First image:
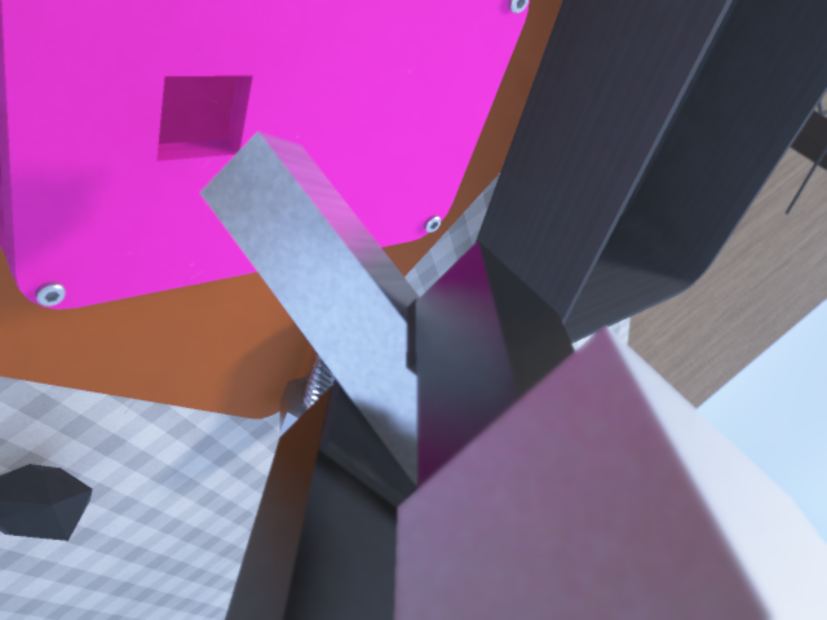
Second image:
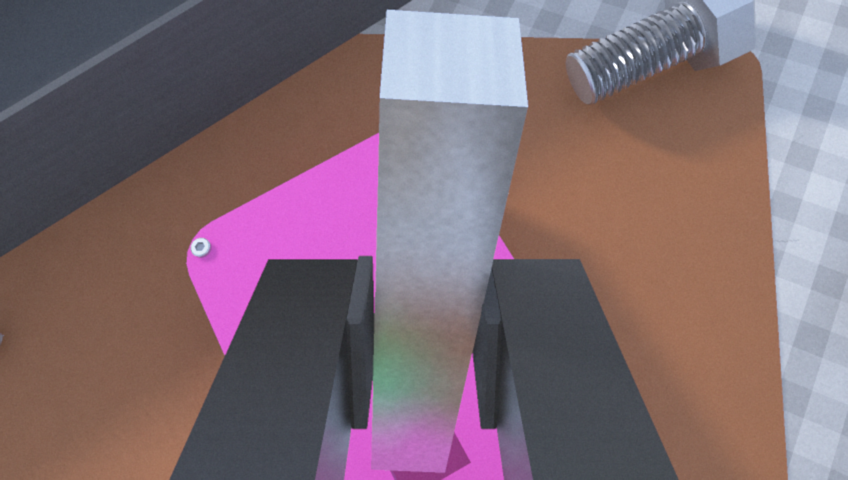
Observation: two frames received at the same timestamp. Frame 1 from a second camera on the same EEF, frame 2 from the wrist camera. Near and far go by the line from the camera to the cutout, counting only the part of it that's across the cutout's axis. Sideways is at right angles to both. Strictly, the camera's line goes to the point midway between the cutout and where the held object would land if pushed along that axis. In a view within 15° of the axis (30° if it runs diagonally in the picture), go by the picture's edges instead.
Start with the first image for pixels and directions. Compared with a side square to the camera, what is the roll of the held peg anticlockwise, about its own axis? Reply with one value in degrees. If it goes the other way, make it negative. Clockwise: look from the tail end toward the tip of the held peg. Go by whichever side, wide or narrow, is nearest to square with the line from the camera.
21
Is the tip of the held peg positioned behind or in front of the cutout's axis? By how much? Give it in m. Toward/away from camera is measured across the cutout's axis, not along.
0.0005 m behind
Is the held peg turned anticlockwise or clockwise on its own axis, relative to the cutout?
clockwise
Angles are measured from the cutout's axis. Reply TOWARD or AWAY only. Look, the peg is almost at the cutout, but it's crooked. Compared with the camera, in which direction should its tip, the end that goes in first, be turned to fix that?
AWAY
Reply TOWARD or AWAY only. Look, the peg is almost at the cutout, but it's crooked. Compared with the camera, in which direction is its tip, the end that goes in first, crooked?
TOWARD
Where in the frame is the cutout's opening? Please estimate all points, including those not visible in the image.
[204, 118]
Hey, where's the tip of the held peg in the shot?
[252, 168]
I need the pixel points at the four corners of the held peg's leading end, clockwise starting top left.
[257, 131], [301, 145], [247, 200], [199, 192]
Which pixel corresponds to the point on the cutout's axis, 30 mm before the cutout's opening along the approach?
[287, 215]
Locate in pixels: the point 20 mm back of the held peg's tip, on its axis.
[321, 258]
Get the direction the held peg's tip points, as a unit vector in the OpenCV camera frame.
[-0.60, -0.78, 0.17]
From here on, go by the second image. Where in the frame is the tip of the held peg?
[409, 436]
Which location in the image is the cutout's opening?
[420, 447]
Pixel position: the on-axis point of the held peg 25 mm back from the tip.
[416, 376]
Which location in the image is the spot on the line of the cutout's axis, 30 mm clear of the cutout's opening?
[402, 432]
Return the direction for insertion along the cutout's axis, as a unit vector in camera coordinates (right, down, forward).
[0.10, 0.35, 0.93]
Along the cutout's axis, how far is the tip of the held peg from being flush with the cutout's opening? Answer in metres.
0.0166 m
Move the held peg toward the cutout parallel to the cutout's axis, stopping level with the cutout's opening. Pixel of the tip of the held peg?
[418, 444]
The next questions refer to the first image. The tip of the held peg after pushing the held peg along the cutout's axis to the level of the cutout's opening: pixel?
[209, 117]
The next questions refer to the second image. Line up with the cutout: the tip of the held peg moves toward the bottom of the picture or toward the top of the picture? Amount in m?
0.0007 m down
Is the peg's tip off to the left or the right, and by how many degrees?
The left, 9°
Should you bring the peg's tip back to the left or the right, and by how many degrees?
The right, 9°
